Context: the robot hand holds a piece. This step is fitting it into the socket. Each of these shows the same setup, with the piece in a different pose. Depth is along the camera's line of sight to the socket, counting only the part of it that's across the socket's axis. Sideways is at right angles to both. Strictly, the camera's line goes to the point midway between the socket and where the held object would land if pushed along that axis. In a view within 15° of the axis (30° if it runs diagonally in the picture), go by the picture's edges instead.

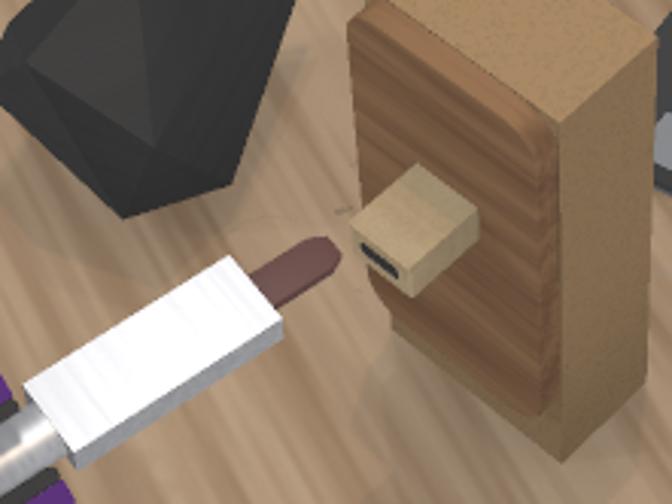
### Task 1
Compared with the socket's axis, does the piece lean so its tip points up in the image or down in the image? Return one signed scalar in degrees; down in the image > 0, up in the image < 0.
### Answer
7.9
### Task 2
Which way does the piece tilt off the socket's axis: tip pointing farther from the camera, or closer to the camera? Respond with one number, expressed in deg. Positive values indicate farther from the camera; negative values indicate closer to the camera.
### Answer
-4.5
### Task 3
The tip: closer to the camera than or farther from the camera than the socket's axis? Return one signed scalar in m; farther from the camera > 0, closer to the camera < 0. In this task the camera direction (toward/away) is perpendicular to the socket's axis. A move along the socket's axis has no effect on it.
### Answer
-0.009
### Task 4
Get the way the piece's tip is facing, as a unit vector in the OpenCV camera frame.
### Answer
[0.79, -0.45, 0.42]

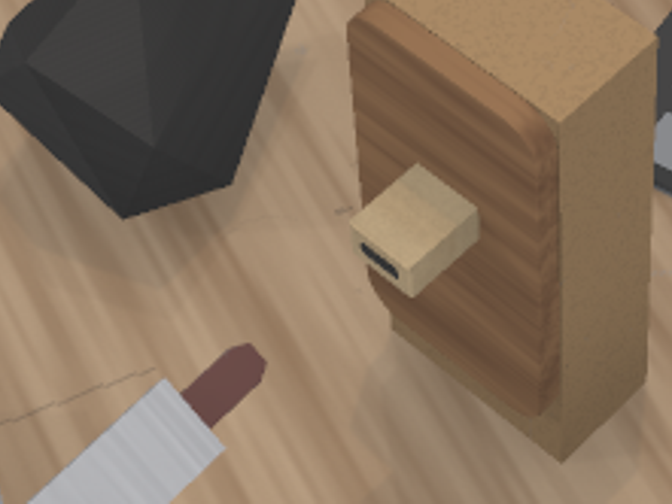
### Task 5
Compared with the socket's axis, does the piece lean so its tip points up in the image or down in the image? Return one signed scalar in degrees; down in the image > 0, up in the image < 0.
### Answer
-1.9
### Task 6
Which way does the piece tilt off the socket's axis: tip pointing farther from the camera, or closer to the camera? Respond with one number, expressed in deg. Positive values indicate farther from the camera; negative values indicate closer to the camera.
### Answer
1.1
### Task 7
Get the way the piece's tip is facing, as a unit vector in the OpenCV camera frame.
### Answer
[0.65, -0.54, 0.53]

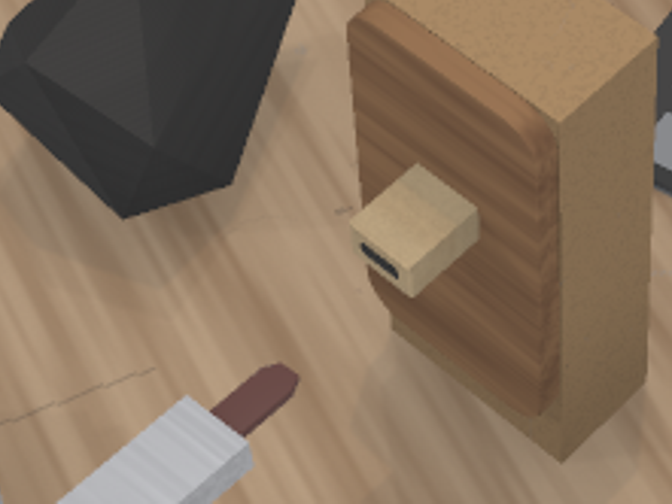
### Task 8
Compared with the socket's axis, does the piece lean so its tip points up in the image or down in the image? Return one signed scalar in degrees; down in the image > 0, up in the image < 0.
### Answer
1.1
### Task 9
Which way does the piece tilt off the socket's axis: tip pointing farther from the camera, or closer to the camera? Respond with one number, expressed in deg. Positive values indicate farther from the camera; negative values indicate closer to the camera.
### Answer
1.7
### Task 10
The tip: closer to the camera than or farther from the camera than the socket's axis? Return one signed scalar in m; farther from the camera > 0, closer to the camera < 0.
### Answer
-0.001
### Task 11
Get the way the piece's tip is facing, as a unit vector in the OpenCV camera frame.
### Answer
[0.68, -0.50, 0.53]

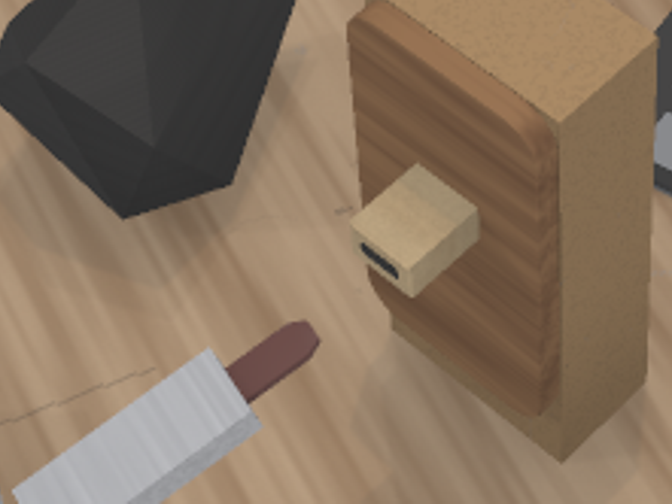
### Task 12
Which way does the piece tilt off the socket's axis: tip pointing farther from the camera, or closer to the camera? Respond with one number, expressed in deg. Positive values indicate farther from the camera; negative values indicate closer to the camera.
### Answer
-20.9
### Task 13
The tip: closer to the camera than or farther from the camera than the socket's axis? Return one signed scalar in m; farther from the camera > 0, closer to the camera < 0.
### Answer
-0.001
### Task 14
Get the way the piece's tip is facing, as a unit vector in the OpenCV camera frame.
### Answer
[0.81, -0.57, 0.16]

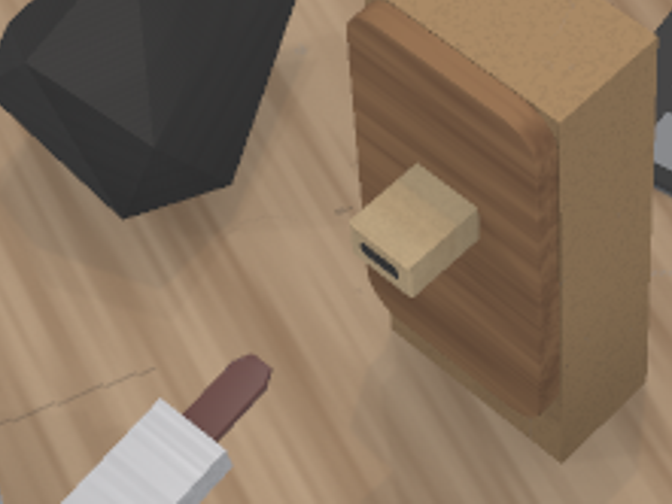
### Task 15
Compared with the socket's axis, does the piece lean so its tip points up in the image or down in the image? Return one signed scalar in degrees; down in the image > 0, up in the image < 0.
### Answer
-5.8
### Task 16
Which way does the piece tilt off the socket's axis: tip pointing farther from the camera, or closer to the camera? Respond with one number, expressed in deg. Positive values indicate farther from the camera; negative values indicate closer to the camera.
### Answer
-6.9
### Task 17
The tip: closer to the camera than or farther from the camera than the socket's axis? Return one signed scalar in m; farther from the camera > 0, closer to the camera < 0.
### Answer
0.000
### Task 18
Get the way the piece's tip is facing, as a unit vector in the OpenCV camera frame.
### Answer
[0.65, -0.64, 0.41]

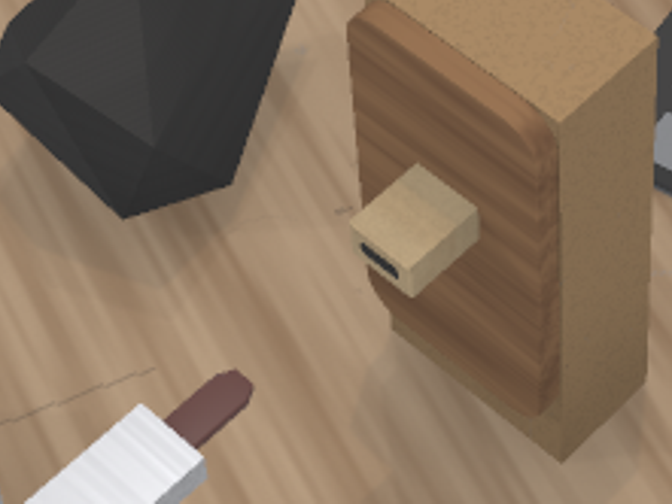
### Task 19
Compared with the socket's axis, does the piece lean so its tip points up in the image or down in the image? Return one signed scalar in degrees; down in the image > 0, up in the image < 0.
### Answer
0.0
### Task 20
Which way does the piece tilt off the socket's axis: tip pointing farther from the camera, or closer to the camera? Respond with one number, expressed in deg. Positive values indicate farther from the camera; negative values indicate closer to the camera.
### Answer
0.0
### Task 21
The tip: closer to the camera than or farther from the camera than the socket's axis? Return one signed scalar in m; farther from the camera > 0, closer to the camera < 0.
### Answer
0.000
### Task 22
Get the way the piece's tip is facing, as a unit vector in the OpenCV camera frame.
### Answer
[0.68, -0.53, 0.51]

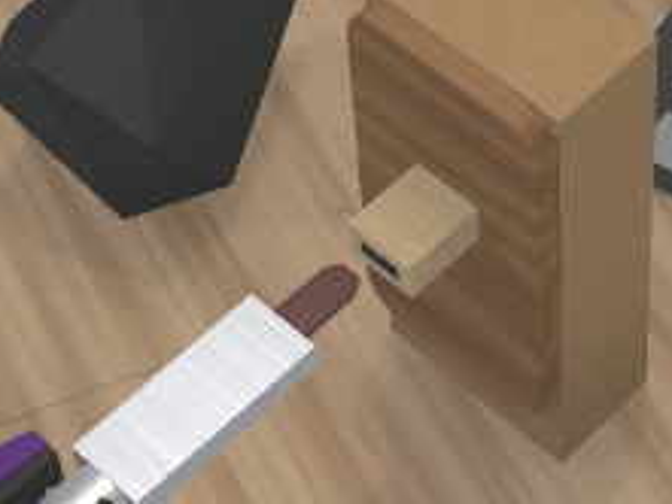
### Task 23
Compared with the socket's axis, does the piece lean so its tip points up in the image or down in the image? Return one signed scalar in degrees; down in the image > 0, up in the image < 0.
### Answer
0.1
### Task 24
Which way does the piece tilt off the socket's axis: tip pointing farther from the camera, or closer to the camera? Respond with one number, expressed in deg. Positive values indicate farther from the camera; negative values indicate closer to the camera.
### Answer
0.4
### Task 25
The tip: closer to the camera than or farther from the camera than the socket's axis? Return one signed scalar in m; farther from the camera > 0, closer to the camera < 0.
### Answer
-0.001
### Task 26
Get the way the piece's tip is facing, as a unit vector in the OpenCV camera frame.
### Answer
[0.68, -0.52, 0.52]

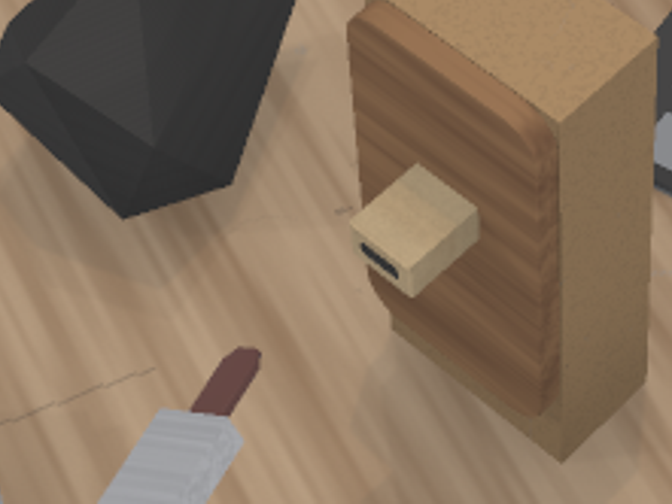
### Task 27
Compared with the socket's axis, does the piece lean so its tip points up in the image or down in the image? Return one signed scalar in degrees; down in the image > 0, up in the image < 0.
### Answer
-14.9
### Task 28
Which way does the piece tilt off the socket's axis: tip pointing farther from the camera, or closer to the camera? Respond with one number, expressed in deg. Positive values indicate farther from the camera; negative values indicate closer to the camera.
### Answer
7.4
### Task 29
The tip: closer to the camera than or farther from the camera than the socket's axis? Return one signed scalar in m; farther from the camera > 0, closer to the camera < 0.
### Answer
0.004
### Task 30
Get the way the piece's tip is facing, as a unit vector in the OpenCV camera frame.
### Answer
[0.44, -0.65, 0.62]
